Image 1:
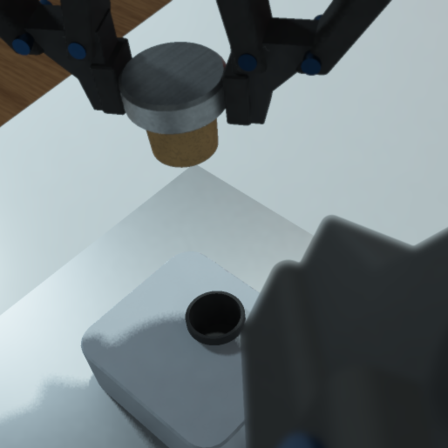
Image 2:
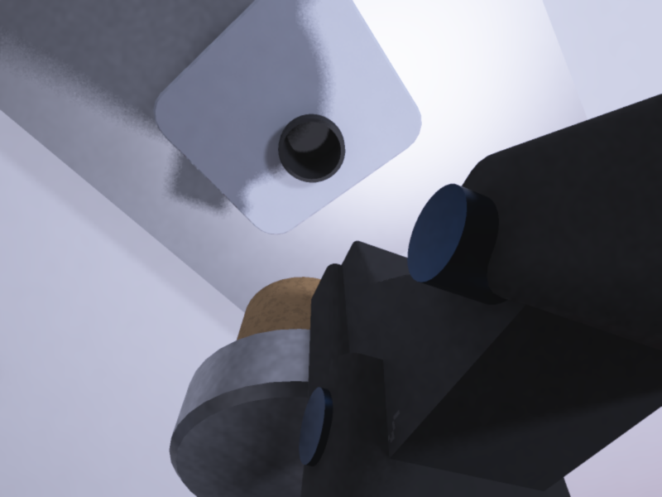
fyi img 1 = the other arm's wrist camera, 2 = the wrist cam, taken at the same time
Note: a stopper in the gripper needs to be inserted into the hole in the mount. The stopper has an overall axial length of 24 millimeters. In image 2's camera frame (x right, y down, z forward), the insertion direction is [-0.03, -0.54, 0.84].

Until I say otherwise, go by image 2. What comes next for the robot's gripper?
It's lined up and straight, so push it straight in.
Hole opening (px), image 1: (214,314)
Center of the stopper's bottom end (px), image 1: (185,144)
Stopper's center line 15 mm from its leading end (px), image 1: (177,100)
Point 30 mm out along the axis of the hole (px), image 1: (206,266)
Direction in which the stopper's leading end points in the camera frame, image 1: [0.08, 0.55, 0.83]
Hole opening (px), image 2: (311,151)
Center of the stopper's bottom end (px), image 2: (303,323)
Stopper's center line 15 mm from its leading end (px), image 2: (299,403)
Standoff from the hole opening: 0.0859 m
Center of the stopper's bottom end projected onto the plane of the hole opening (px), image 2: (311,151)
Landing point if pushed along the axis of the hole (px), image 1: (214,314)
